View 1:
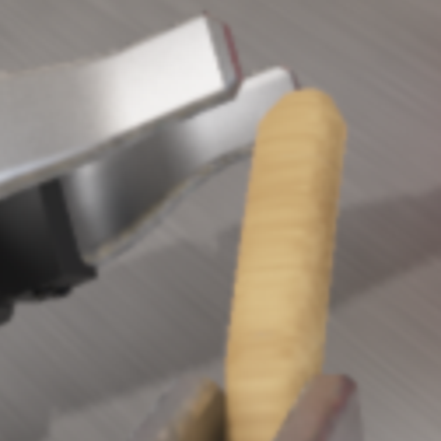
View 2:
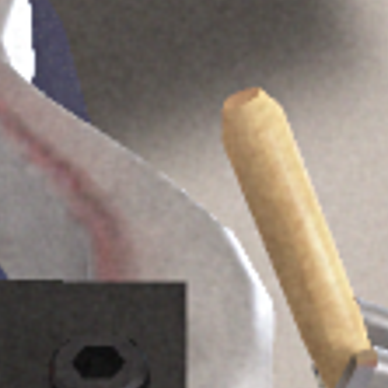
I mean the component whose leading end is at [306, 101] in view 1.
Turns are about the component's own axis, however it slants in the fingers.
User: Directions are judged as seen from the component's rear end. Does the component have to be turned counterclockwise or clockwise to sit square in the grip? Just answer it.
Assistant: clockwise
